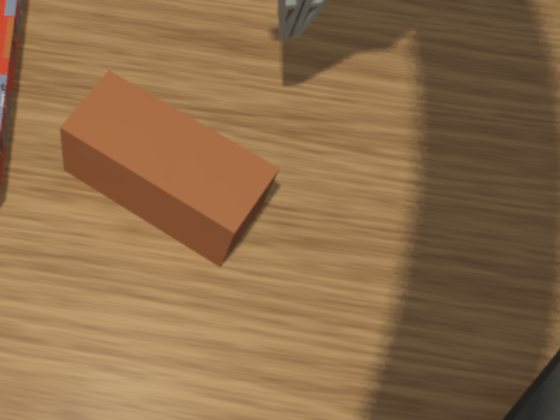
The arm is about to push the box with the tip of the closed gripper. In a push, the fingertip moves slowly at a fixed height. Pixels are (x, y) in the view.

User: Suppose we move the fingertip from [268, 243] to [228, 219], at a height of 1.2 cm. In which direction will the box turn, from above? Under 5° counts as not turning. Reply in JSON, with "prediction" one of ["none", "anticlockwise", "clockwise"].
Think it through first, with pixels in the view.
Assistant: In the view, it goes mostly left.
The center of mass is at [164, 169]. Projected to the push's height, it's at [163, 179].
The push's line passes through the center of mass.
Pushing left, through the center of mass, slides it with almost no turn.
Answer: {"prediction": "none"}
